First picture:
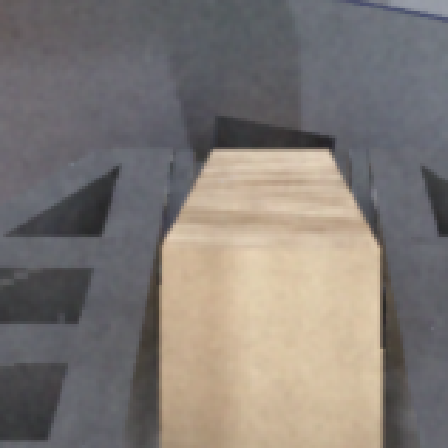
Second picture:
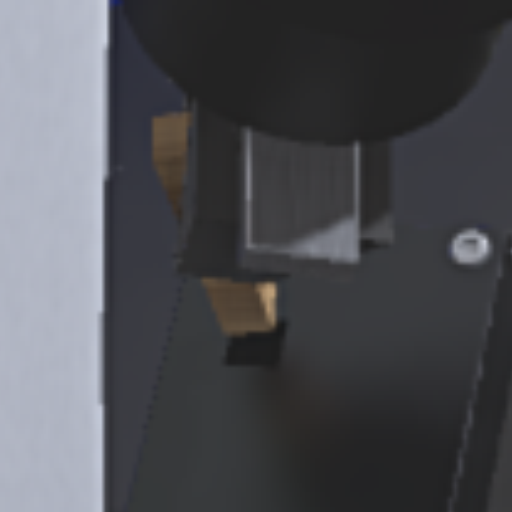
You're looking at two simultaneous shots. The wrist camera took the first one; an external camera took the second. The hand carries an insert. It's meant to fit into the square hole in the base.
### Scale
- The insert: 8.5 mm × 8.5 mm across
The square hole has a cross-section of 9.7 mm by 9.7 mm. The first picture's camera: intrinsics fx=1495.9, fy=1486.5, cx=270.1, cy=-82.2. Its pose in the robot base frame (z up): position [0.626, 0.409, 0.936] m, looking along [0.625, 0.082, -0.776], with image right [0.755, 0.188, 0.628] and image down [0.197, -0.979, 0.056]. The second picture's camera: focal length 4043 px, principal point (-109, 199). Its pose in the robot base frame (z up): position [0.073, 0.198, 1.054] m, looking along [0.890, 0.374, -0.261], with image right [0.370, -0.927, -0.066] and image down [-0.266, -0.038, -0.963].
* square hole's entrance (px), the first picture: (264, 186)
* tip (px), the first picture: (270, 209)
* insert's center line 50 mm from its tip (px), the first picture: (270, 350)
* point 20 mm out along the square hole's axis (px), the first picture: (263, 215)
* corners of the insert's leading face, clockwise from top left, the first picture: (212, 151), (328, 151), (328, 268), (212, 268)
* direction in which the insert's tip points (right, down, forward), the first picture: [0.00, 0.08, 1.00]
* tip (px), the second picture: (249, 311)
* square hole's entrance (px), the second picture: (256, 342)
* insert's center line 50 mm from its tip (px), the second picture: (181, 141)
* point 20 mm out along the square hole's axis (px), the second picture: (229, 278)
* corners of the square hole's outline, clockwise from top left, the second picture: (234, 317), (288, 320), (277, 367), (223, 364)
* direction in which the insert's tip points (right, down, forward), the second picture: [0.29, 0.57, 0.77]
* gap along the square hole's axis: 8.8 mm
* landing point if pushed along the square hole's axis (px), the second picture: (261, 339)
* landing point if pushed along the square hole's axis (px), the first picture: (270, 197)
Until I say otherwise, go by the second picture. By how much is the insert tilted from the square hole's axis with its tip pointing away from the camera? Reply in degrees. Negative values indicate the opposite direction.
0
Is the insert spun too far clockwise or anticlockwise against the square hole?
anticlockwise
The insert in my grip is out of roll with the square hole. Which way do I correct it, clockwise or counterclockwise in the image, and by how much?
Clockwise, by 11°.
